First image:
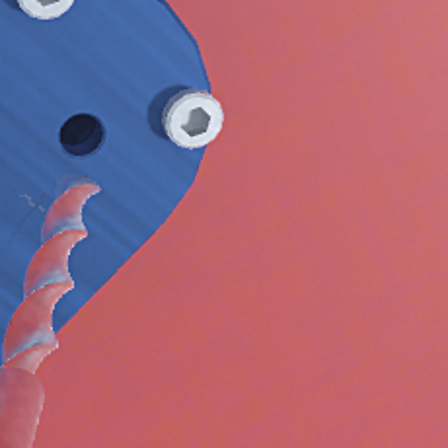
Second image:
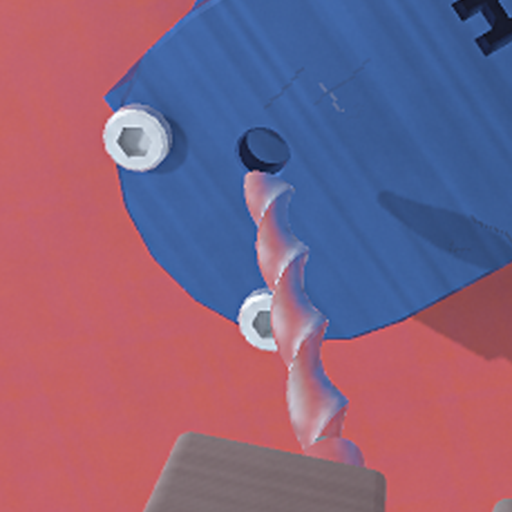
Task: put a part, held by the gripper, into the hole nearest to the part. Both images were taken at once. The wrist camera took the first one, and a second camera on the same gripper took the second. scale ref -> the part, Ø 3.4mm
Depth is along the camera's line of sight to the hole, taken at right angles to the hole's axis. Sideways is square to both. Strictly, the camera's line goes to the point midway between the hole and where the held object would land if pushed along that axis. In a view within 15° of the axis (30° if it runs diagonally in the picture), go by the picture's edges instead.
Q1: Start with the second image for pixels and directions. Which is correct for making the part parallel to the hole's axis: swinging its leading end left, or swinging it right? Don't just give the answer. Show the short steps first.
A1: Leading end at [267, 183]
30 mm back along its center line: [325, 435]
If it were straight, that would be at [140, 397]
The difference has a component of 178.1 px right
At about 18.71 px/mm, that's 178.1 / 18.71 = 9.5 mm
Its tail end leans asin(9.5 / 30) = 18° that way, so its leading end points left
=> right
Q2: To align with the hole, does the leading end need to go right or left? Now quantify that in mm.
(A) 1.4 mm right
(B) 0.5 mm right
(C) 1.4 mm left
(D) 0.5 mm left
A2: C
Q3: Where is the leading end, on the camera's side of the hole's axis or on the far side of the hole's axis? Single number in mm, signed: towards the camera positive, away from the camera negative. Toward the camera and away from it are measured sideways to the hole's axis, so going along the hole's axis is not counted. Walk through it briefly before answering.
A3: The second image: leading end at [267, 183], hole at [262, 153]
The first image: leading end at [78, 184], hole at [81, 136]
Let g be the gap along the axis, d the offset away from the second image's camera, and s the offset to the right in the second image
s ≈ 1.4 mm
In the second image it looks 1.6 mm out along the axis: 0.43 g + 0.9 d - 0.01 s = 1.6
In the first image it looks 3.1 mm out along the axis: 0.42 g - 0.6 d - 0.68 s = 3.1
Solving: g = 7.3 mm, d = -1.7 mm
=> 1.7
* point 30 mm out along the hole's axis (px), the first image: [185, 301]
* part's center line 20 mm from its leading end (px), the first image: [44, 297]
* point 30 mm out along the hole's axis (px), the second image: [143, 343]
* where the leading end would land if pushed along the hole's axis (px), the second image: [289, 146]
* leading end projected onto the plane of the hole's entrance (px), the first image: [59, 150]
